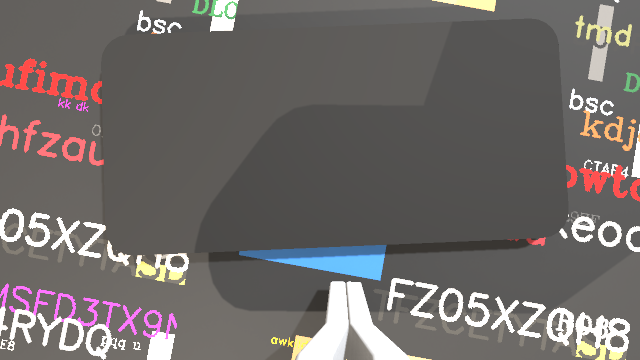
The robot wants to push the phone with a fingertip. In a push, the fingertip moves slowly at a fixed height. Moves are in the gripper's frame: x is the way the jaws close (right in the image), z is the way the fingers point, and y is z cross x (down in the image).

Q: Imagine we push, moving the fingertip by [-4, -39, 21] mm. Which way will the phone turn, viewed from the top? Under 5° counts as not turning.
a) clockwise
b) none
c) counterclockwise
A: b

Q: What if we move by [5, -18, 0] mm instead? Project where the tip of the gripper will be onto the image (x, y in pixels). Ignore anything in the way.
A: [361, 262]
